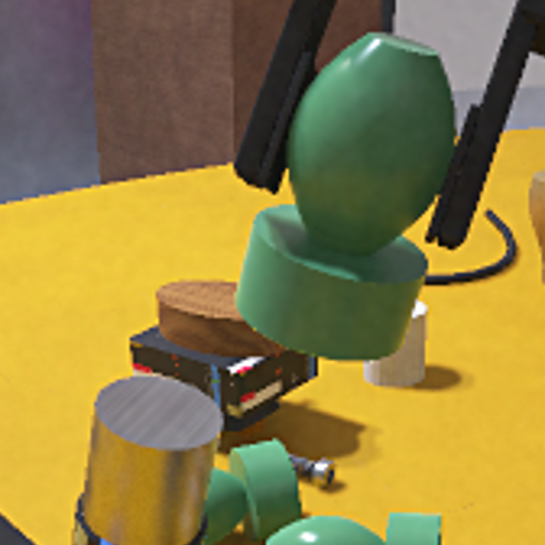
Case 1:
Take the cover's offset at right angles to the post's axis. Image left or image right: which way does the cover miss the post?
Image right
